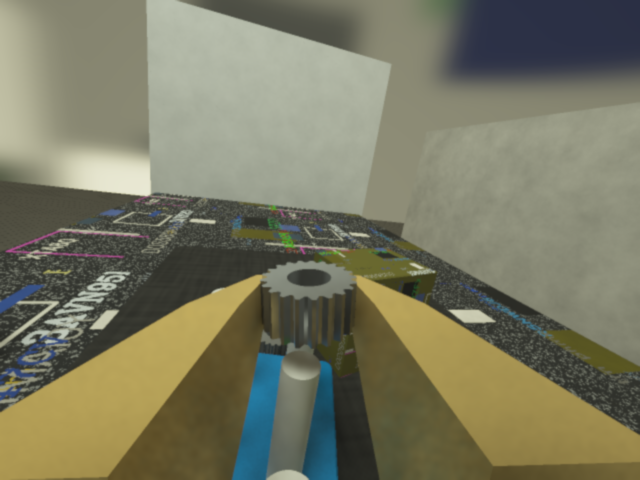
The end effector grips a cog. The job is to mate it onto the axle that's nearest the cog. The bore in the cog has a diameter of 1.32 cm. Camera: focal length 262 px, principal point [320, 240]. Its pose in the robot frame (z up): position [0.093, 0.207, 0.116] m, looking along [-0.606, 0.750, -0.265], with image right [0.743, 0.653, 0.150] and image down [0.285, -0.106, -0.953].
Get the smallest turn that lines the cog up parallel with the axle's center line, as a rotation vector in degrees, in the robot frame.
[-5, 6, 0]
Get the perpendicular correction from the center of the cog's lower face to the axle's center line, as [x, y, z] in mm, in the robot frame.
[3.5, -4.5, 0.0]
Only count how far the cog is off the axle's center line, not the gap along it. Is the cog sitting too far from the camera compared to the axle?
Yes
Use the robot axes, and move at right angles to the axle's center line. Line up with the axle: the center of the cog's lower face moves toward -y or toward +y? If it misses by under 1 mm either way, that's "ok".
-y
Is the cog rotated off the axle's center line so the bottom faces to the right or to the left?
right
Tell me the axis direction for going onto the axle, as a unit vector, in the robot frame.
[0.00, 0.00, -1.00]
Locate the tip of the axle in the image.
[301, 364]
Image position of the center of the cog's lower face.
[308, 318]
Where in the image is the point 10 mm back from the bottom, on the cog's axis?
[309, 289]
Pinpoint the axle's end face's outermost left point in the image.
[281, 361]
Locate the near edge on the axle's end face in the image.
[298, 379]
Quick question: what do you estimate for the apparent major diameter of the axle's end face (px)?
40 px
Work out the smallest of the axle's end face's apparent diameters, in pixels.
29 px
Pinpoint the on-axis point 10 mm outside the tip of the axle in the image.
[305, 336]
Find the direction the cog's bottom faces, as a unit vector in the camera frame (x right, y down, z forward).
[-0.02, 0.96, 0.26]
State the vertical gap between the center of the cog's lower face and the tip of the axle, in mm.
12.2 mm
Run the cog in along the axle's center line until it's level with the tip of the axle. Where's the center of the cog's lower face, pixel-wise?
[303, 351]
